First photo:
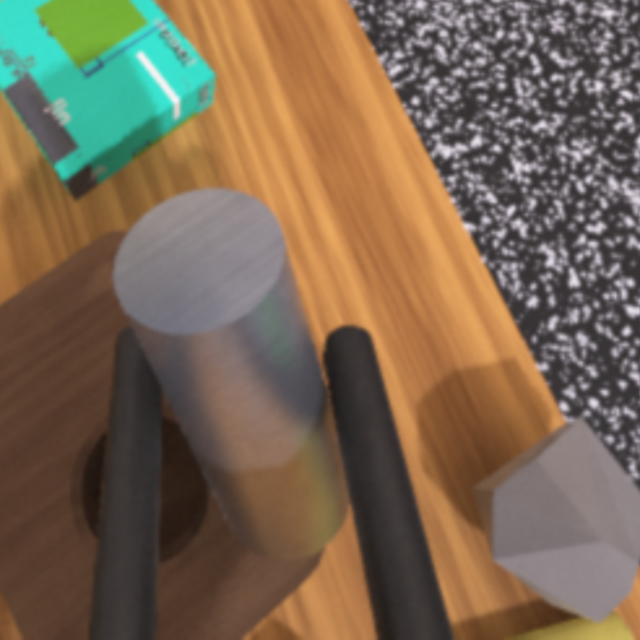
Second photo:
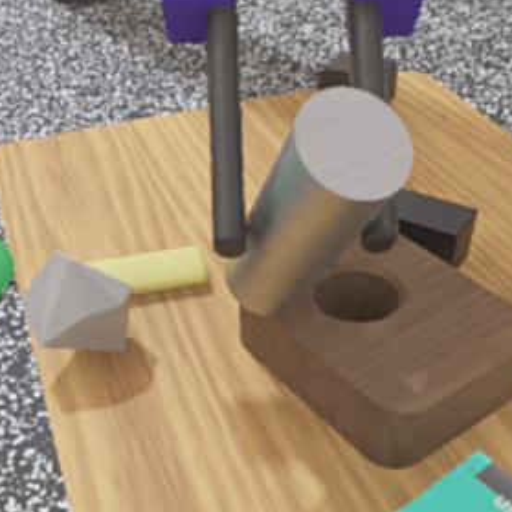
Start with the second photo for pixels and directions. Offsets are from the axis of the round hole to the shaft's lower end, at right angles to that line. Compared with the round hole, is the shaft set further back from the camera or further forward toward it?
Further forward

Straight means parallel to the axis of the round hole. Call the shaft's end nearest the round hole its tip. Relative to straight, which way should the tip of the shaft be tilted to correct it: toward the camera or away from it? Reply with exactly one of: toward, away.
toward

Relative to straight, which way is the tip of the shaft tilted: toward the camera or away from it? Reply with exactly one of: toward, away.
away

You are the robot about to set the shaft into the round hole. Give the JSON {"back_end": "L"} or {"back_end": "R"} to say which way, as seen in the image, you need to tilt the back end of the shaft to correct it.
{"back_end": "L"}

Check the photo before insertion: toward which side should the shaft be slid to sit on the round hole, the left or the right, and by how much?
The right, 26.9 mm

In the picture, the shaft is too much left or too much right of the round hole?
Too much left
